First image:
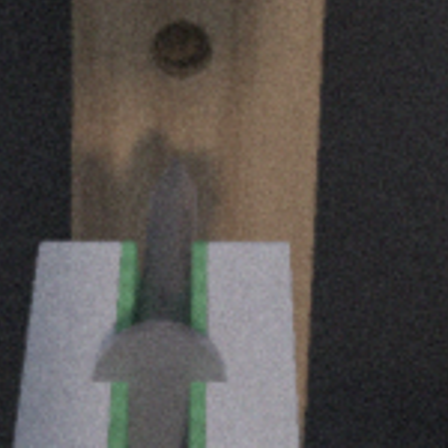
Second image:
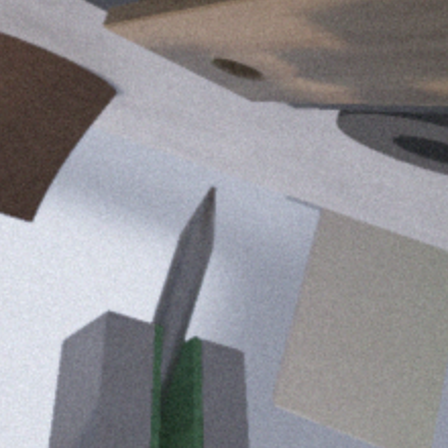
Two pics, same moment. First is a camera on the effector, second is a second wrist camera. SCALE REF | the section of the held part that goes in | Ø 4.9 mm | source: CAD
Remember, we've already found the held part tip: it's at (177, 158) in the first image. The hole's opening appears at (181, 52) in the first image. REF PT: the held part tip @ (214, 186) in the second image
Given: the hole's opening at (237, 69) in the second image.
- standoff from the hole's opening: 18 mm
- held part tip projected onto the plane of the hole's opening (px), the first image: (182, 81)
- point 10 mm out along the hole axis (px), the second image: (217, 131)
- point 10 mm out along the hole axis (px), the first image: (178, 89)
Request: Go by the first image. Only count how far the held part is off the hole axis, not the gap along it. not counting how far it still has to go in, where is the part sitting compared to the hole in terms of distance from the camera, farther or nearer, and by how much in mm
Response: farther, 4 mm
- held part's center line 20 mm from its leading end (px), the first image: (167, 277)
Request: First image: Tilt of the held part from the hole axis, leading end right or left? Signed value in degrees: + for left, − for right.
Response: 0
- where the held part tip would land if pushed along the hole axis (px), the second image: (251, 68)
